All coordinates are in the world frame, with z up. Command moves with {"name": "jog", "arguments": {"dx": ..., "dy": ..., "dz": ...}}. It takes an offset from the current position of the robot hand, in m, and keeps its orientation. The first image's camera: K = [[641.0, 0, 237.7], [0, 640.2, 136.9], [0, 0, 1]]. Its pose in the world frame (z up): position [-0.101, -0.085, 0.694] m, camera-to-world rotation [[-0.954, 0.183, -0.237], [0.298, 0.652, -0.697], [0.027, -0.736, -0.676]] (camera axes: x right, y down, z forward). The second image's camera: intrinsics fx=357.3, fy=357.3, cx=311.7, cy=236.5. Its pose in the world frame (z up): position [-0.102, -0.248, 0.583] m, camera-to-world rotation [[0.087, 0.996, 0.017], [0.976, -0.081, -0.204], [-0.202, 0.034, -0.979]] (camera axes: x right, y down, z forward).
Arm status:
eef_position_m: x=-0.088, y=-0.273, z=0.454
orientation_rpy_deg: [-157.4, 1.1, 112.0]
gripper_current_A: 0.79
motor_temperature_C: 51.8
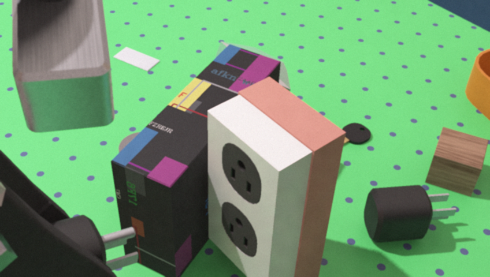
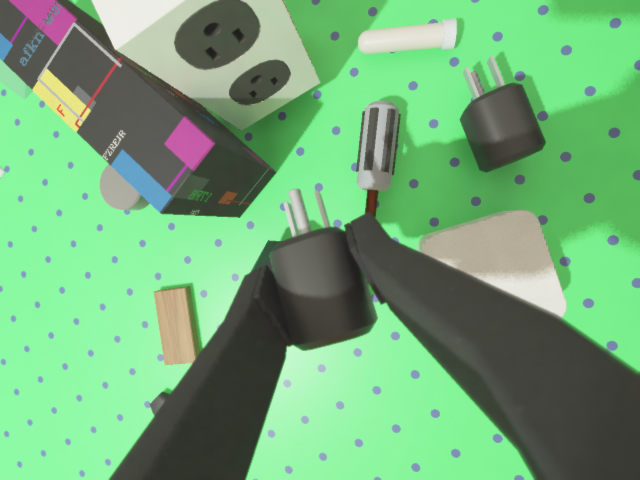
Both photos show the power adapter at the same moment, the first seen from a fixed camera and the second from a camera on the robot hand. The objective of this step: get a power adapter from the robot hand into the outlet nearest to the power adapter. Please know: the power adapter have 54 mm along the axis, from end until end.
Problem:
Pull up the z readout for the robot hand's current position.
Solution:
0.454
